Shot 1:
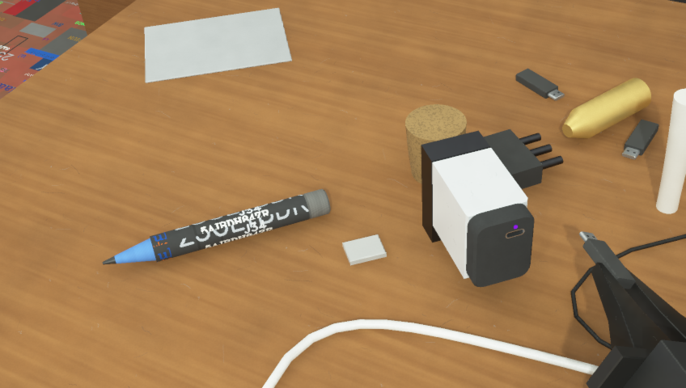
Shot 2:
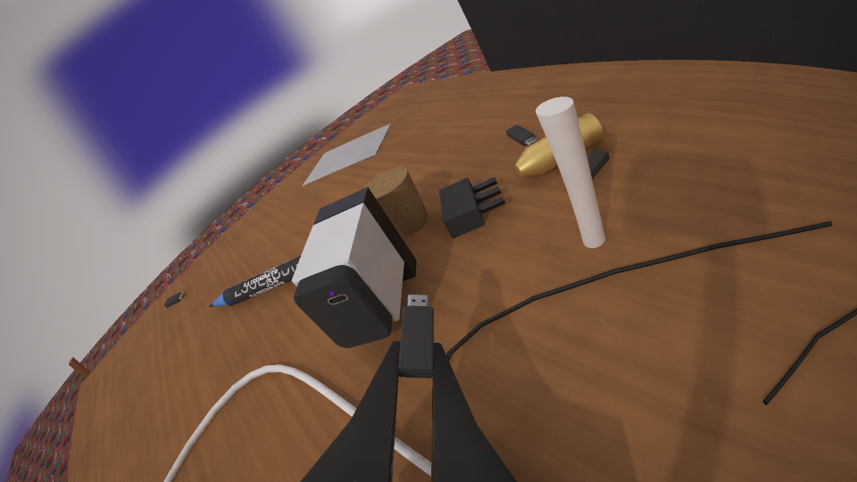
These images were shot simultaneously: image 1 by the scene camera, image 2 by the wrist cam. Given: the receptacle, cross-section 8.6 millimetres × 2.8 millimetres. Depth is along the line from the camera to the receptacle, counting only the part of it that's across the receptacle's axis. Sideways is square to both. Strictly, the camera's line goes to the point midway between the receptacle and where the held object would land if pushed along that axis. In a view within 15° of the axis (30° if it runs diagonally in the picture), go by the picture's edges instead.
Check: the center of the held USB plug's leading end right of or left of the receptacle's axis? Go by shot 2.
Right

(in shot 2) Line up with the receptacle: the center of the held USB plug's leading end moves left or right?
Left
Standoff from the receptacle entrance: 5.5 mm

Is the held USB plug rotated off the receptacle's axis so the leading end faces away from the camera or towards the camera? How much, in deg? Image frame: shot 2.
0°
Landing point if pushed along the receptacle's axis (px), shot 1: (580, 226)
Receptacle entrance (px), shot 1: (514, 233)
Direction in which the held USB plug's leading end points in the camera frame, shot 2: [0.01, -0.60, 0.80]
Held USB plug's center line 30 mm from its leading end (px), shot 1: (619, 277)

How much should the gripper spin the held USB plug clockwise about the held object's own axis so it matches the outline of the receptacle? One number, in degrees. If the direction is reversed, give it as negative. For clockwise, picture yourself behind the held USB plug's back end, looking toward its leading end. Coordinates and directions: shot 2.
-29

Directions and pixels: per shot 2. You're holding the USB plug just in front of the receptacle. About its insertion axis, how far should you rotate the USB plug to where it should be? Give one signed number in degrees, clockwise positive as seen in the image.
-29°
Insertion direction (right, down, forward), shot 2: [0.01, -0.60, 0.80]
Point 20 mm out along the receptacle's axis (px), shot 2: (328, 338)
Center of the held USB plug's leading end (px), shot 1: (585, 234)

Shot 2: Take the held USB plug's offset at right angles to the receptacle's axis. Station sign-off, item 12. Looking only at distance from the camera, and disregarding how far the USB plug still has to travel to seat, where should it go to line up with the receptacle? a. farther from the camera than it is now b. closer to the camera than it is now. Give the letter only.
a

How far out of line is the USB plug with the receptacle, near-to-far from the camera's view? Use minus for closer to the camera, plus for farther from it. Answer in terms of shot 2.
-14.7 mm
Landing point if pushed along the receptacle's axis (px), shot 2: (419, 286)
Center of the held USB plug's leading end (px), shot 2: (418, 296)
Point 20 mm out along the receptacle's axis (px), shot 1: (534, 262)
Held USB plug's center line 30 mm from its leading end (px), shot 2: (416, 362)
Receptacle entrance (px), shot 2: (337, 299)
